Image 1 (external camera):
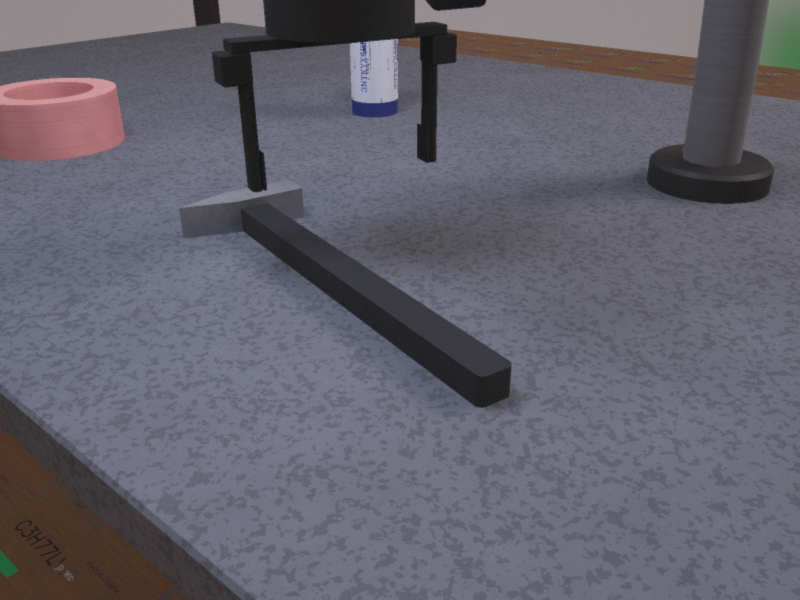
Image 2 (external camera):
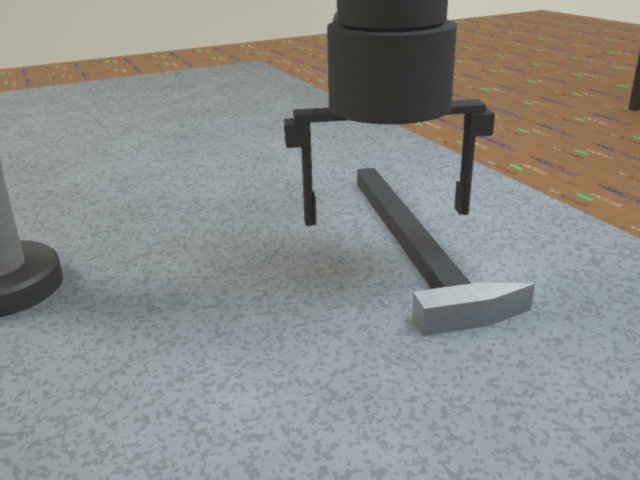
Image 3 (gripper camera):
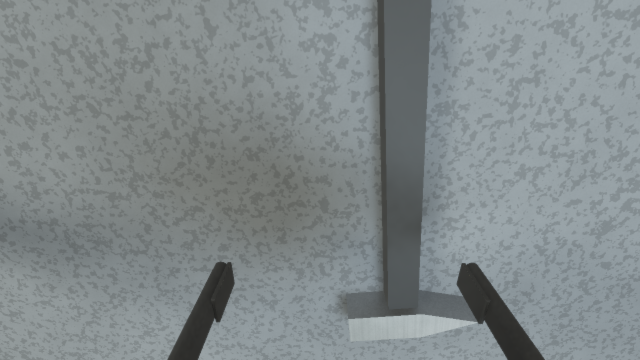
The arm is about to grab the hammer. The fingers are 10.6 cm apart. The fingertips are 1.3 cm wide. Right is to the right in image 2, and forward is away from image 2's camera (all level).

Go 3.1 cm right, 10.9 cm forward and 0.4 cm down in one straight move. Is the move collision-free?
Yes
